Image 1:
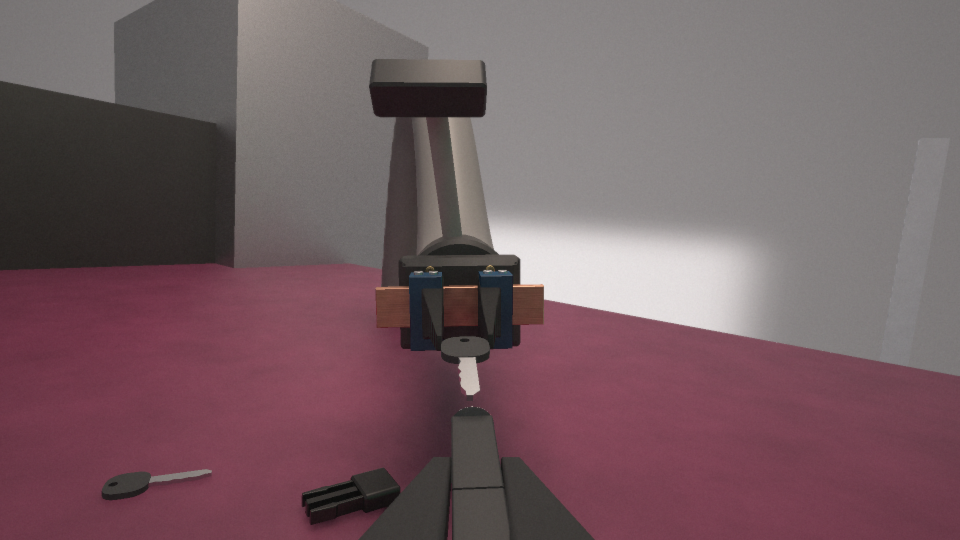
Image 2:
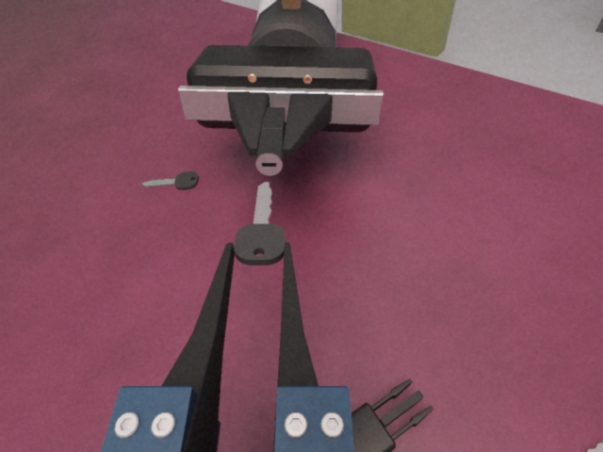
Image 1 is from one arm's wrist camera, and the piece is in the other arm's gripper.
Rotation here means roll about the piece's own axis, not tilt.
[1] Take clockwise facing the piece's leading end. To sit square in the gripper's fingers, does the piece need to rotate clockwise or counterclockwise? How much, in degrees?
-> 0°
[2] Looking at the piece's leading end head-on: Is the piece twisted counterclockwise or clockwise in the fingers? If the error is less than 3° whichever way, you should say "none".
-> none
